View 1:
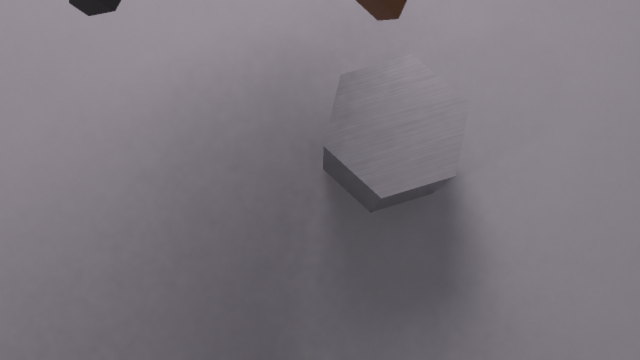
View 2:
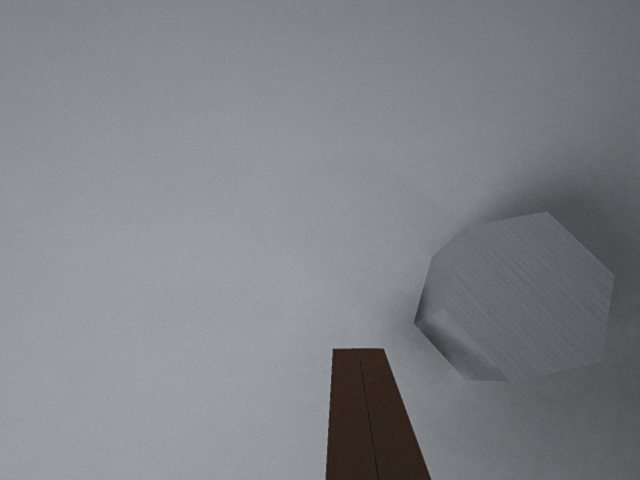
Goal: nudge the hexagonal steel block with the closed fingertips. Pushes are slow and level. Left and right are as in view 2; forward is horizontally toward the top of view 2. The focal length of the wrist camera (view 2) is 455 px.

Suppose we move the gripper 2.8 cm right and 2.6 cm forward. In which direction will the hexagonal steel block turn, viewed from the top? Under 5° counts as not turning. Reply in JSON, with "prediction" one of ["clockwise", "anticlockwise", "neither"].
{"prediction": "clockwise"}
